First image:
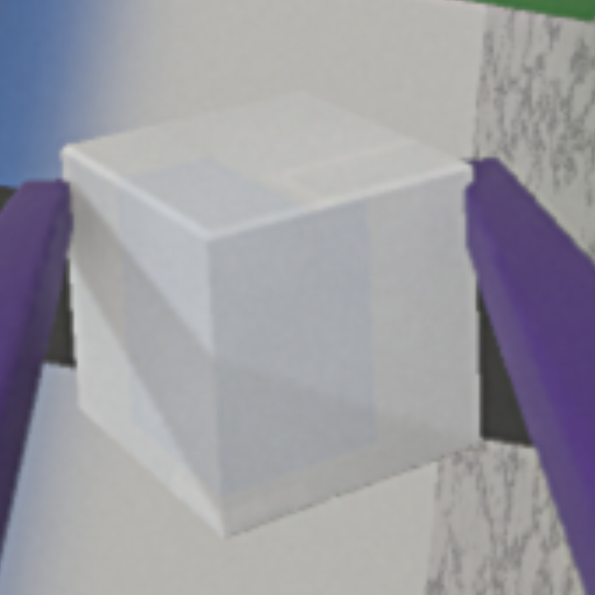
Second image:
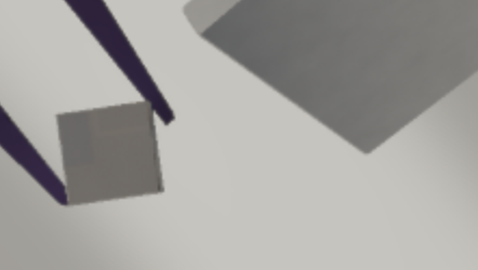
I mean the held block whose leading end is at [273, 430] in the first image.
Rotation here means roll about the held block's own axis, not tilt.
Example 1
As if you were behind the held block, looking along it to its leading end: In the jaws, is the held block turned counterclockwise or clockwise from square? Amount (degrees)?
31° counterclockwise
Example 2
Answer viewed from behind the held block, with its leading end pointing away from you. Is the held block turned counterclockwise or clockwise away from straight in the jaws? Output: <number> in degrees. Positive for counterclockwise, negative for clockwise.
31
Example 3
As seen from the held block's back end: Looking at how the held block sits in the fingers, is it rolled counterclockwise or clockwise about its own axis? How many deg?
31° counterclockwise
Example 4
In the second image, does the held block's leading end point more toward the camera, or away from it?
toward
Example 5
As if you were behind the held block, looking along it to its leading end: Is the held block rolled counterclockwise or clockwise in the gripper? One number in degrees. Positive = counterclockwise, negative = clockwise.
31
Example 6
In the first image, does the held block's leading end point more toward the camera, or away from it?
away
